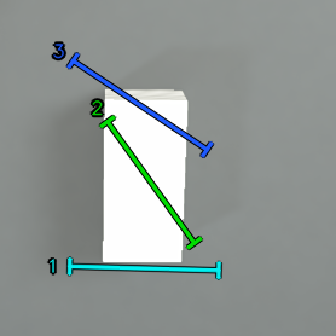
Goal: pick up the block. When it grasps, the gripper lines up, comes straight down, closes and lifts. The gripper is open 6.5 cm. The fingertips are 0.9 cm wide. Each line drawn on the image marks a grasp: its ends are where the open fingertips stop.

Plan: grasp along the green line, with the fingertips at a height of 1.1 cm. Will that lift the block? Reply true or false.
false
